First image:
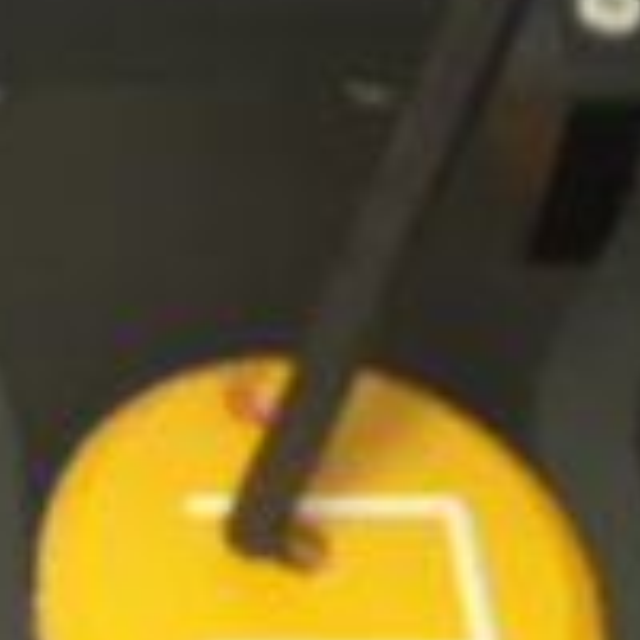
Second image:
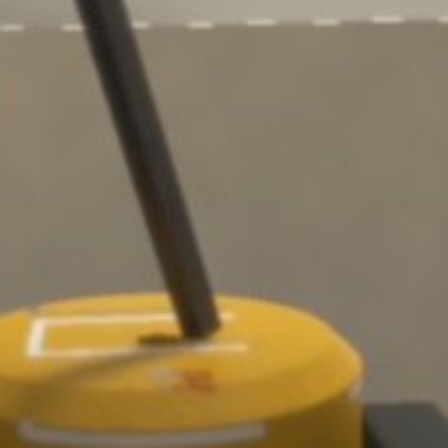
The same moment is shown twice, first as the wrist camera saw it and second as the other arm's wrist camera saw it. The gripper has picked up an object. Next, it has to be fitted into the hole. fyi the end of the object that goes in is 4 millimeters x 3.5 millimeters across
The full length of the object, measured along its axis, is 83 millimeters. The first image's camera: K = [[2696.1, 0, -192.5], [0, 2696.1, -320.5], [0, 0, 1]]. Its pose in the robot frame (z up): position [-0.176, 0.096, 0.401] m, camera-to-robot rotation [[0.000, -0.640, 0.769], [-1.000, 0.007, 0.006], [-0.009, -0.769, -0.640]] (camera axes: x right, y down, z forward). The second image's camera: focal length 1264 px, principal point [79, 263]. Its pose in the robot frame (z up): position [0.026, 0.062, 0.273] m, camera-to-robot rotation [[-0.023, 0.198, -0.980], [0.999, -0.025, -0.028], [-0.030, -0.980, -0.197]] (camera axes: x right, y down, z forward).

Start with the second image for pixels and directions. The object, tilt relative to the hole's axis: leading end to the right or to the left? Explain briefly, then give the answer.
Leading end at [202, 329]
20 mm back along its center line: [134, 112]
If it were straight, that would be at [197, 90]
The difference has a component of 62.9 px to the left
At about 12.6 px/mm, that's 62.9 / 12.6 = 5.0 mm
Its back end leans asin(5.0 / 20) = 14° that way, so its leading end points to the right
Answer: right
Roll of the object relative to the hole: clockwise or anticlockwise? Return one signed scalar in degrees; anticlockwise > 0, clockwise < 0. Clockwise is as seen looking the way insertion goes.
0
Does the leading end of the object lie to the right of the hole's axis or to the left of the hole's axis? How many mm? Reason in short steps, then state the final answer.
Leading end at [202, 329], hole at [159, 340]
Gap along the axis ≈ 0.7 mm
Pushed straight in, it lands at [202, 338]
Its miss has a component of 42.7 px to the right
Scale that way ≈ 11.89 px/mm
Offset = 42.7 / 11.89 = 3.6 mm
Answer: right, 3.6 mm
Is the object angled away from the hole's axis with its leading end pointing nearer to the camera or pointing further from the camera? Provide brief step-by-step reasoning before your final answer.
If it were straight, the object would be seen about 75° from end-on
It's seen about 62° from end-on
Its back end leans 75 - 62 = 13° nearer to the camera, so its leading end points further from the camera
Answer: further
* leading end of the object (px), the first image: [246, 543]
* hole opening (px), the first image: [300, 548]
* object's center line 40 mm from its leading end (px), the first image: [472, 47]
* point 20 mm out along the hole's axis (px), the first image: [339, 362]
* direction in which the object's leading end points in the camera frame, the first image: [-0.26, 0.86, 0.43]
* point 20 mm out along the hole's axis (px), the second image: [152, 101]
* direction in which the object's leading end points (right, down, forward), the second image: [0.30, 0.87, 0.39]
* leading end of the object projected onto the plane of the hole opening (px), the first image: [245, 549]
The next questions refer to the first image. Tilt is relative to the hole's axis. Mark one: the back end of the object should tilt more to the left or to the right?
left
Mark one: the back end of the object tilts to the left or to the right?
right
